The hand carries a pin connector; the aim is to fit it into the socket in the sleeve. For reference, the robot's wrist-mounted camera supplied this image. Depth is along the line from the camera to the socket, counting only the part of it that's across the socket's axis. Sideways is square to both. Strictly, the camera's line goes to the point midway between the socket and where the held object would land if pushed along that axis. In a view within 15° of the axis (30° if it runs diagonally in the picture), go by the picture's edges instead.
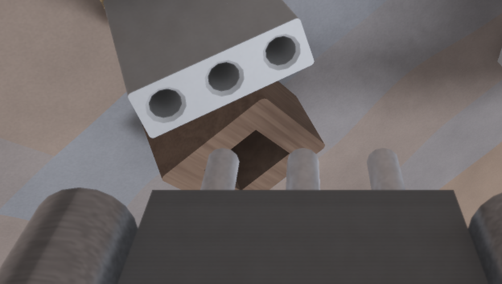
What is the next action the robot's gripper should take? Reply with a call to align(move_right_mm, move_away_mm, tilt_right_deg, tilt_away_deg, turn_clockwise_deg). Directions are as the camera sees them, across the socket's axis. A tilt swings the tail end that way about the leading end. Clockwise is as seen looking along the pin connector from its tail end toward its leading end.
align(-4.4, -0.4, 16, 13, -18)
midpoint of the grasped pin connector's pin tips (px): [302, 161]
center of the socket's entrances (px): [224, 78]
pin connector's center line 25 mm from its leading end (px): [302, 272]
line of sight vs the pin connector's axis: 31°
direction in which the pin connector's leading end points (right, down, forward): [0.00, -0.42, 0.91]
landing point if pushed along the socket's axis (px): [245, 68]
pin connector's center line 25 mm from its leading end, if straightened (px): [373, 276]
